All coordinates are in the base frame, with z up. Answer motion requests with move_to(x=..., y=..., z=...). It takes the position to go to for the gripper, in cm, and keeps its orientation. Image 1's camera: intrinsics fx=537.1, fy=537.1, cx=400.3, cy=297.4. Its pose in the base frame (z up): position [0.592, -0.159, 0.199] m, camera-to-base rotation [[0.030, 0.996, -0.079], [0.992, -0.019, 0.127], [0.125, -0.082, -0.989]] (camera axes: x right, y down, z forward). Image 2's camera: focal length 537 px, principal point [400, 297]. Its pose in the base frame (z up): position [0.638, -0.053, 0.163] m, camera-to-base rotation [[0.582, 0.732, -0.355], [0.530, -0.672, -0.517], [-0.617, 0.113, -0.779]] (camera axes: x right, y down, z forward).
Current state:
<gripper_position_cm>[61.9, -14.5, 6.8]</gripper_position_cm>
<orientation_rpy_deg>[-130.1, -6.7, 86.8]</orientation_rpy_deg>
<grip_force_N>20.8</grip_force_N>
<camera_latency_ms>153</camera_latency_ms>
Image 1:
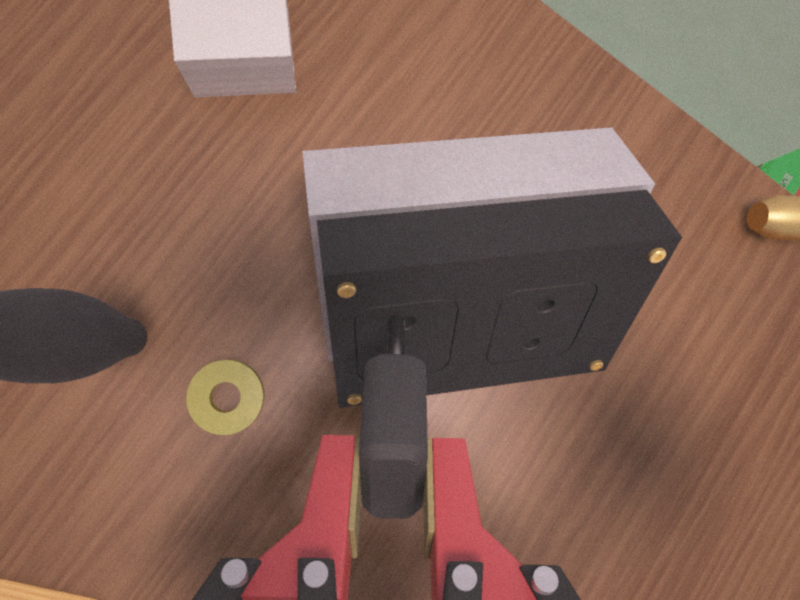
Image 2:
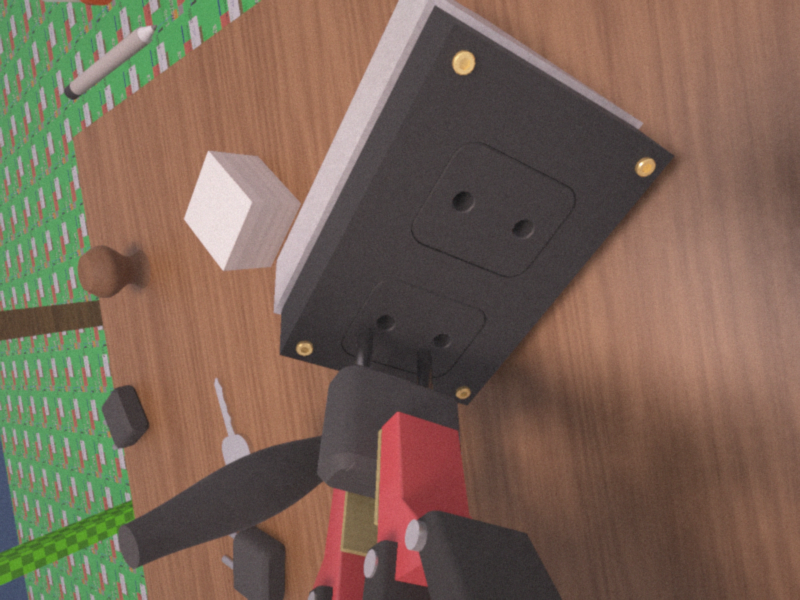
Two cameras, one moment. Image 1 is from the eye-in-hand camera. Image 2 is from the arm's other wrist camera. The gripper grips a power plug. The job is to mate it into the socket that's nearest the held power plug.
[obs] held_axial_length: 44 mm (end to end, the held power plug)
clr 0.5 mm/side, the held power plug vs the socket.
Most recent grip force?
20.8 N
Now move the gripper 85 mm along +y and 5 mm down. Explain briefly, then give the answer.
Now at [61.9, -14.5, 6.8]
Move by [0.0, 8.5, -0.5]
x: 61.9 + 0.0 = 61.9
y: -14.5 + 8.5 = -6.0
z: 6.8 - 0.5 = 6.3
Final answer: move_to(x=61.9, y=-6.0, z=6.3)
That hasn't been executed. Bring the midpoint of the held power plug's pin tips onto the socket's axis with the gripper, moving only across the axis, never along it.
move_to(x=62.2, y=-14.1, z=6.4)
